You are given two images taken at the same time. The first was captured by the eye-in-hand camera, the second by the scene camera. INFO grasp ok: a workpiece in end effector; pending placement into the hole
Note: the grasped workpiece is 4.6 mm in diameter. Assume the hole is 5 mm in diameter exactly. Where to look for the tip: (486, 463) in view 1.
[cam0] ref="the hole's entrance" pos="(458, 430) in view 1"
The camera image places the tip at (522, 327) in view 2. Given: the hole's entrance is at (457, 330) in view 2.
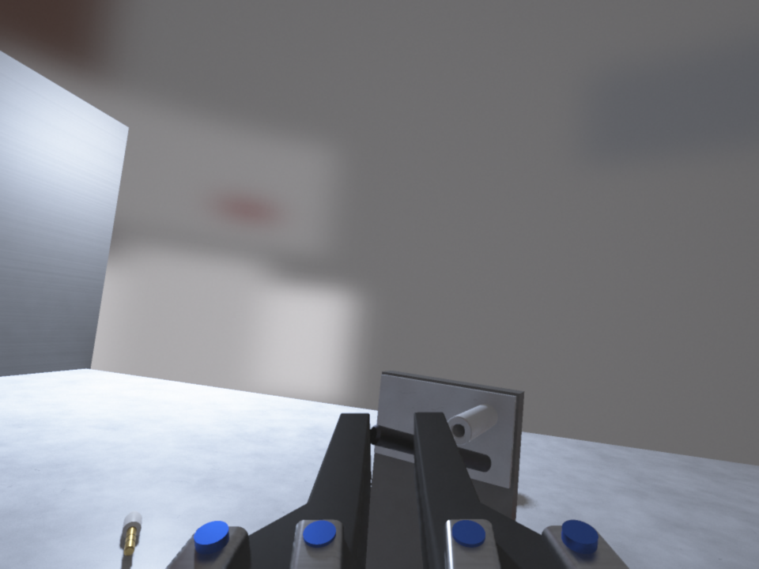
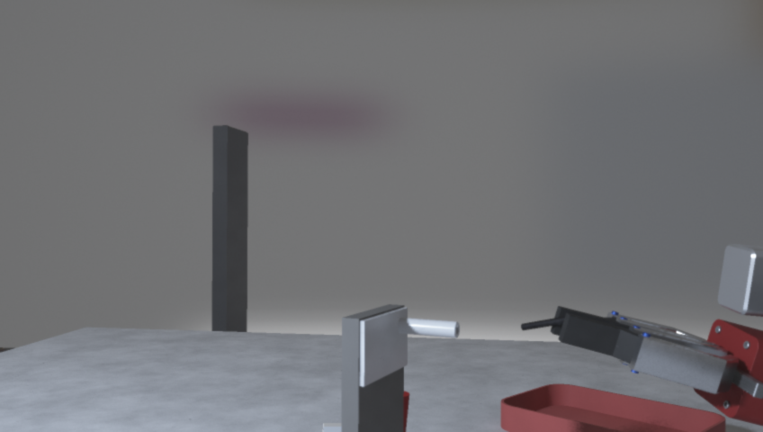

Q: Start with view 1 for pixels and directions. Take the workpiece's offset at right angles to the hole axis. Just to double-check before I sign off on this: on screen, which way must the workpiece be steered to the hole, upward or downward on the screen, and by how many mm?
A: Upward, 0.6 mm
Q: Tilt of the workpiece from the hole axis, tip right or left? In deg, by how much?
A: Right, 26 degrees
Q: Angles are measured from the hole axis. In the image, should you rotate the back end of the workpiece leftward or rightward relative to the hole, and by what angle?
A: Rightward, 26°
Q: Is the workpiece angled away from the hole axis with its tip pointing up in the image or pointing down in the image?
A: Down
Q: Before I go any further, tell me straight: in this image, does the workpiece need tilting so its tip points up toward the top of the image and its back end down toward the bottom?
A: Yes
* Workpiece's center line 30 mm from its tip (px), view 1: (403, 442)
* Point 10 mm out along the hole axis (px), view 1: (449, 435)
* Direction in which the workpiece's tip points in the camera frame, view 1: [0.79, 0.38, 0.48]
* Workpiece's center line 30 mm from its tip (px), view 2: (557, 321)
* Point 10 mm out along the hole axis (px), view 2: (472, 331)
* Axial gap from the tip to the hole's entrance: 38.0 mm
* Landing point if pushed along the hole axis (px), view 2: (467, 323)
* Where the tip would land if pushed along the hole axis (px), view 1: (514, 438)
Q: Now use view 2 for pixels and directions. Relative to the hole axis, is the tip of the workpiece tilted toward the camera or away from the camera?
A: Away
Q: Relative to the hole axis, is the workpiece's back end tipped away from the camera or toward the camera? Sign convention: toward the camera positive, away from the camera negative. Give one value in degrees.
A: 31
